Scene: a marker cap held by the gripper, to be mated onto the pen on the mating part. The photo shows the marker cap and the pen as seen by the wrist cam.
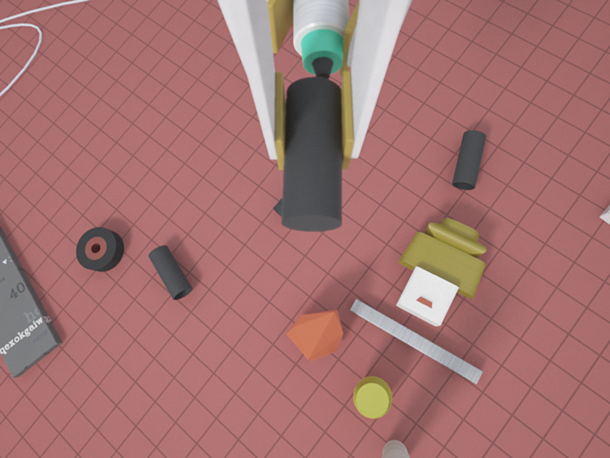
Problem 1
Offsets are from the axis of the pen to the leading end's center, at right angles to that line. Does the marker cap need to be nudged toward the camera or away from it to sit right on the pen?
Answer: Away from it

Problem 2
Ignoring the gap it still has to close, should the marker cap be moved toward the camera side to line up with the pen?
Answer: No

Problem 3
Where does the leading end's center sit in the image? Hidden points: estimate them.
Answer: [314, 92]

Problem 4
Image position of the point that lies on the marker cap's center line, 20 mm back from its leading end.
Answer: [313, 150]

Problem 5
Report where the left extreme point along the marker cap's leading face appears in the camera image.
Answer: [286, 93]

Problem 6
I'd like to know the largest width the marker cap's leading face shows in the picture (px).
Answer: 56

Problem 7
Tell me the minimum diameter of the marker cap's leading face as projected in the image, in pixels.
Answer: 31

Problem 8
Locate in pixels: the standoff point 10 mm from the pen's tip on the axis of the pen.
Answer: [323, 103]

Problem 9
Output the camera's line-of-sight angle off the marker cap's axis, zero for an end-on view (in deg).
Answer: 57

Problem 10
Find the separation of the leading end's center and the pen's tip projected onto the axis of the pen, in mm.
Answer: 8.5

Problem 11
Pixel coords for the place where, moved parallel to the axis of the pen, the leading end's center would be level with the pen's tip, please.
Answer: [313, 69]
